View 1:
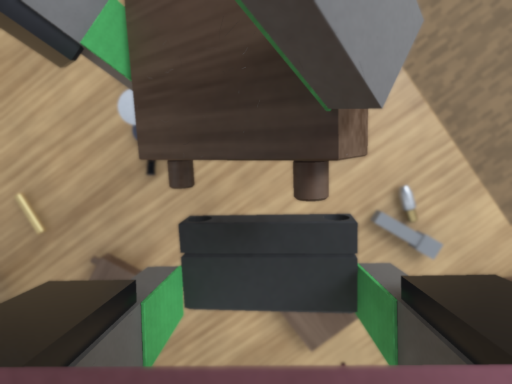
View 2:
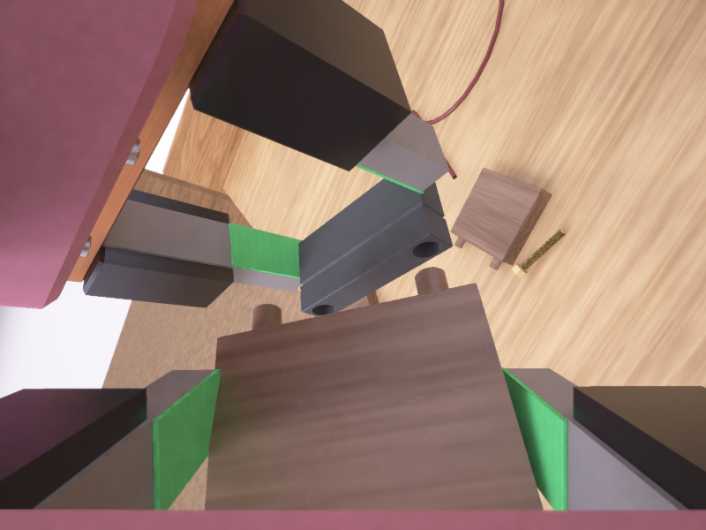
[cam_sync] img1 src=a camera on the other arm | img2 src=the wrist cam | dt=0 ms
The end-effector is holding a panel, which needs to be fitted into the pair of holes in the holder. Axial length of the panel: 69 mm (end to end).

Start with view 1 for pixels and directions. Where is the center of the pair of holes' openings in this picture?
(266, 218)
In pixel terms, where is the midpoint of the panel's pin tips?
(236, 192)
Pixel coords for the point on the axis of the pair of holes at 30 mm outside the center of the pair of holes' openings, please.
(262, 118)
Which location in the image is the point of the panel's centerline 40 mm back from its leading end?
(227, 23)
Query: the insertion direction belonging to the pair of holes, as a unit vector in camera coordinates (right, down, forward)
[0.04, 0.99, 0.14]
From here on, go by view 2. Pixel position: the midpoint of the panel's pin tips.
(345, 292)
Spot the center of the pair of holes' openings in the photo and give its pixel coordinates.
(370, 282)
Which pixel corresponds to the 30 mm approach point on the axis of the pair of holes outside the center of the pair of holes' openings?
(384, 383)
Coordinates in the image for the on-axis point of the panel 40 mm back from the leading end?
(364, 467)
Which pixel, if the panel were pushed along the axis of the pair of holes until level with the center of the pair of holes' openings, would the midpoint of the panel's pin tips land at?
(341, 255)
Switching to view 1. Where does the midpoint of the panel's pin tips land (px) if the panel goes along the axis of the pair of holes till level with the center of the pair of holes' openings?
(238, 234)
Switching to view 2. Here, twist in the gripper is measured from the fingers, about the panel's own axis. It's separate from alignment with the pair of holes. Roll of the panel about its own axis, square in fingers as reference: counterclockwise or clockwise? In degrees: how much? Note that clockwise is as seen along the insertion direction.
counterclockwise, 14°
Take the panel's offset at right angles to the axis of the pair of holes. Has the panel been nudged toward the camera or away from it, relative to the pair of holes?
Toward it
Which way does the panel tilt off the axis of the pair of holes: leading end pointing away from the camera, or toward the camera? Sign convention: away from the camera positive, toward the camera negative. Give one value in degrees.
0
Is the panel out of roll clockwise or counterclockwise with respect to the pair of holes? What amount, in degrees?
clockwise, 31°
